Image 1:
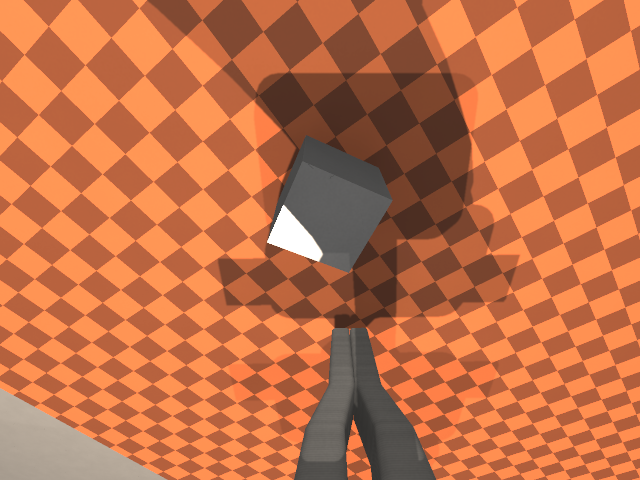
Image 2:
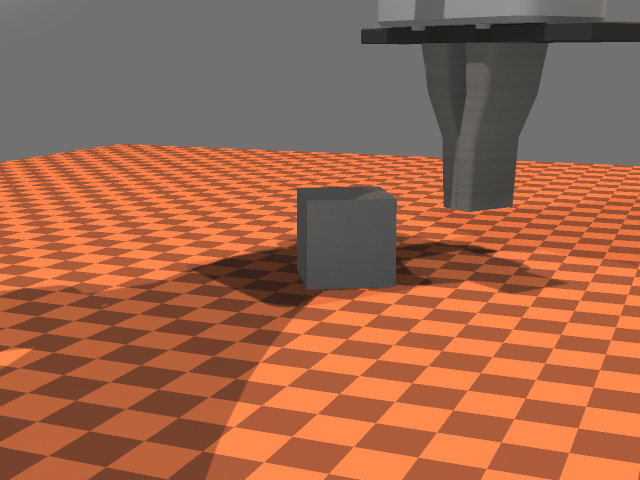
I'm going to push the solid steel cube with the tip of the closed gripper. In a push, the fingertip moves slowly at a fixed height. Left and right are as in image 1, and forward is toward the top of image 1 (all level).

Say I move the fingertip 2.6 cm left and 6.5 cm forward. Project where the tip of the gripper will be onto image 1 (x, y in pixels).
(277, 207)

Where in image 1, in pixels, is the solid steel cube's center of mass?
(326, 202)

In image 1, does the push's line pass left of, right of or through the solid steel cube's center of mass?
Left of it

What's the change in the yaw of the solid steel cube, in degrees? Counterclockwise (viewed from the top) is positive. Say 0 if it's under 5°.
-32
